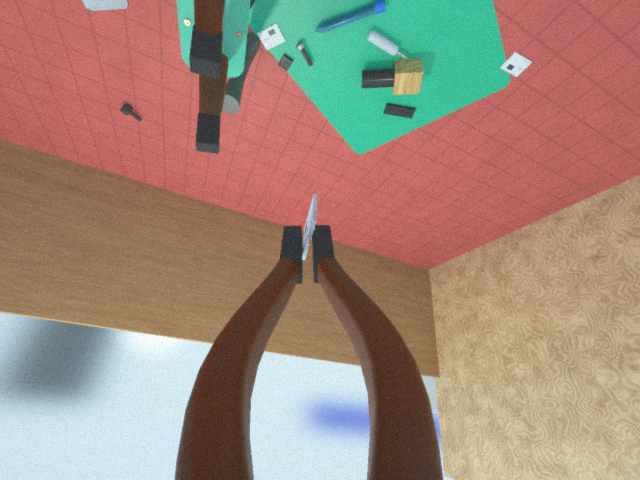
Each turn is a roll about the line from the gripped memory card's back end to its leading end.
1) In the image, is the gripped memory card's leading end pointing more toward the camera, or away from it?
Away
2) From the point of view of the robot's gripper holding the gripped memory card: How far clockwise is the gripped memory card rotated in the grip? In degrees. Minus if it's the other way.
15
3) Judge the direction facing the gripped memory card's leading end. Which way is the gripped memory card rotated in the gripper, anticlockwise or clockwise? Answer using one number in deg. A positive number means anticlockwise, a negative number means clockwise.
15
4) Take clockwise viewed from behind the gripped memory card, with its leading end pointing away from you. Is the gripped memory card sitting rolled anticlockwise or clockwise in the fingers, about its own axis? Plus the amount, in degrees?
15° clockwise
